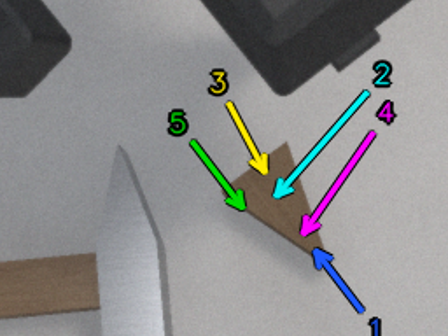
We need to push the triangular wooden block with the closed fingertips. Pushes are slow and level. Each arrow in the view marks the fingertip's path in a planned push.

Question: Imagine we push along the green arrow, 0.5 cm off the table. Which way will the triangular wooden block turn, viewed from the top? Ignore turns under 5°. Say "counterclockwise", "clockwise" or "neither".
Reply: counterclockwise
